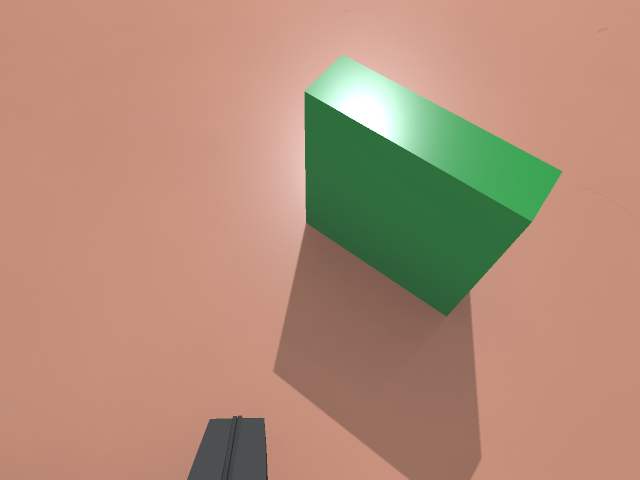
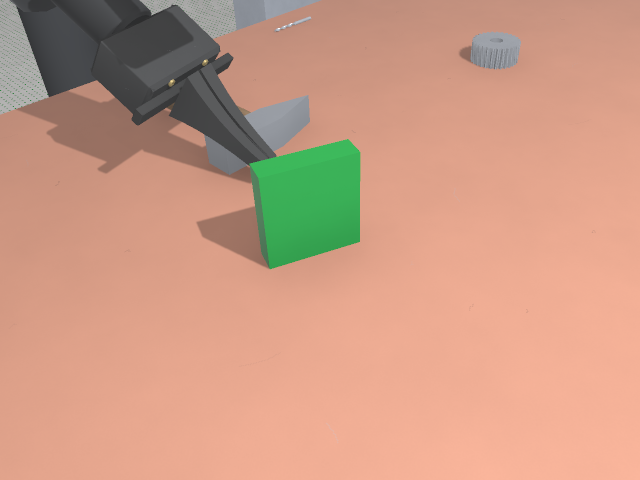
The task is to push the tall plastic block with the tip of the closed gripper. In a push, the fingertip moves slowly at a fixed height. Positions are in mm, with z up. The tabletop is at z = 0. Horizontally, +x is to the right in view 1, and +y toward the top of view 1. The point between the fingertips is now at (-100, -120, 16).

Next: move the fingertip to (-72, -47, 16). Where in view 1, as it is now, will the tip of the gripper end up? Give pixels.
(341, 190)

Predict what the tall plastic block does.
It slides, and turns clockwise by about 25° (seen from above).

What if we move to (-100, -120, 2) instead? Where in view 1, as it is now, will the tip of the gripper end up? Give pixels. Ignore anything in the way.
(246, 434)

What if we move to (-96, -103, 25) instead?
(253, 354)

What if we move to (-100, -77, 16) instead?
(251, 274)

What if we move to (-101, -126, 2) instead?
(240, 456)
